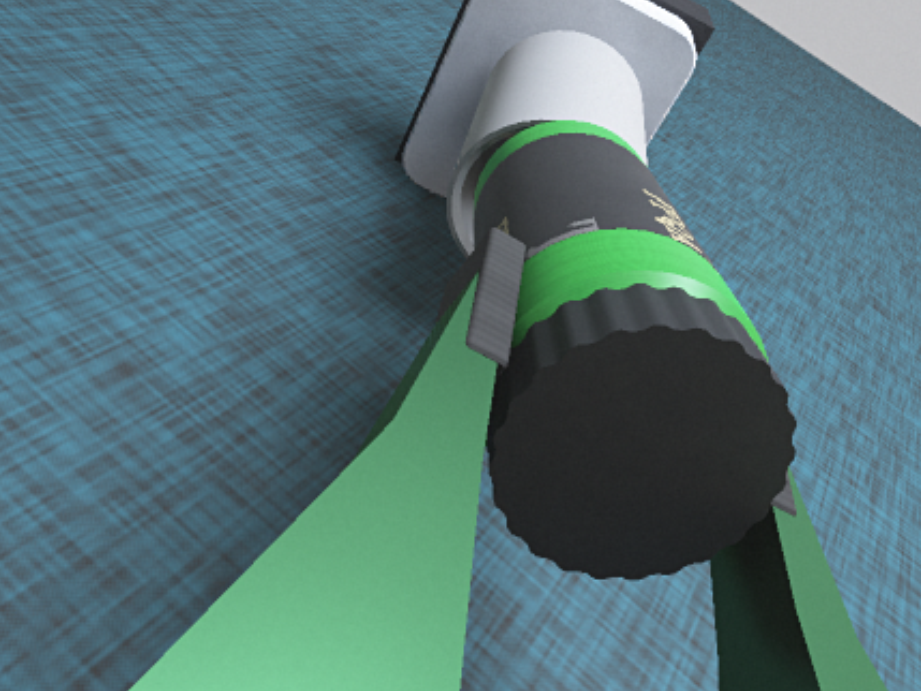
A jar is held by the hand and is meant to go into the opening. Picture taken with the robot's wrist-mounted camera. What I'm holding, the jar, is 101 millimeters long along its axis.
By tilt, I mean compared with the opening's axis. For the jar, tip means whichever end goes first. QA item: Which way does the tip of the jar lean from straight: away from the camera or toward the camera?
The tip leans 9.9° away from the camera.
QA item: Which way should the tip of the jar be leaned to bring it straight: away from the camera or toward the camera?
The tip should be leaned 9.9° toward the camera.
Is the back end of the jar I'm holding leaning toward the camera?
Yes.
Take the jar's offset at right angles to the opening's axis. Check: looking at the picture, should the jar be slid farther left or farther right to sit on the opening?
Farther left
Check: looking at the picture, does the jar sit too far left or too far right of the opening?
Too far right
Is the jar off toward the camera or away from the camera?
toward the camera
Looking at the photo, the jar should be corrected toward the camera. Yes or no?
No
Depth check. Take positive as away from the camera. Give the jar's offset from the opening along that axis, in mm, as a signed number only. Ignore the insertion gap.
-11.1
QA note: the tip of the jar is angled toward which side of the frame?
Left
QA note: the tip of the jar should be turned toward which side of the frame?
Right
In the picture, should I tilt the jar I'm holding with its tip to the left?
No
